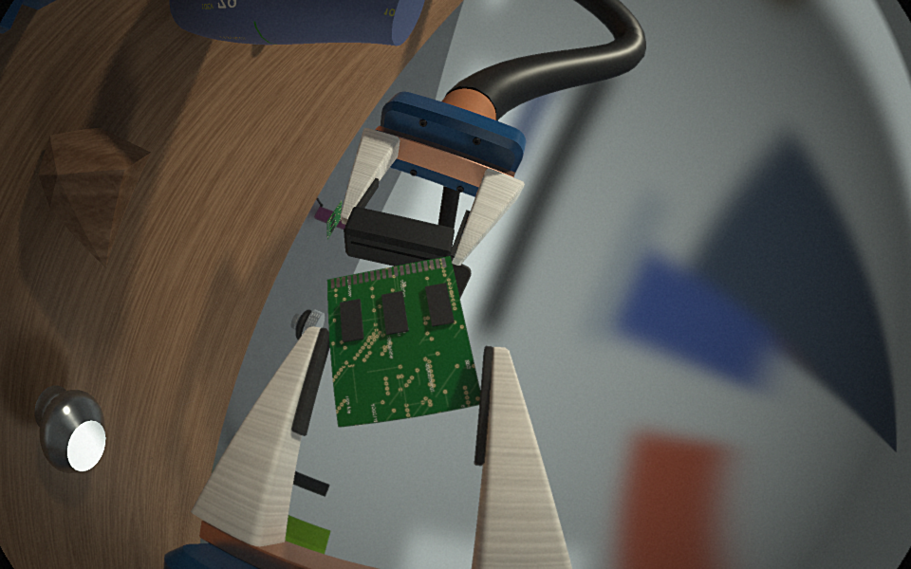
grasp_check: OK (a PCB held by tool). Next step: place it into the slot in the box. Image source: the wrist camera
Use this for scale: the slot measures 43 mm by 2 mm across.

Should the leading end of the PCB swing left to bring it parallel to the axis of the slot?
no

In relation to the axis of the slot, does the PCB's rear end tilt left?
no

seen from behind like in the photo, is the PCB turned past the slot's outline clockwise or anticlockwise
anticlockwise

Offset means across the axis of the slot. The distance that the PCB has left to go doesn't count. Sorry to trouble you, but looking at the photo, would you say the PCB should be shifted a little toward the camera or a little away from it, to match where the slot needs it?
away
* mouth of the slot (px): (394, 251)
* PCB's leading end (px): (387, 268)
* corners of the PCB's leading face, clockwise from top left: (327, 279), (449, 255), (449, 258), (329, 281)
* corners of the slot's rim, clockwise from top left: (350, 240), (440, 261), (439, 263), (350, 243)
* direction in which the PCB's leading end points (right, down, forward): [-0.20, -0.88, 0.43]
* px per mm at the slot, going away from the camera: 1.2
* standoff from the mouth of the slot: 29 mm
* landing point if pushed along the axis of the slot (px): (405, 207)
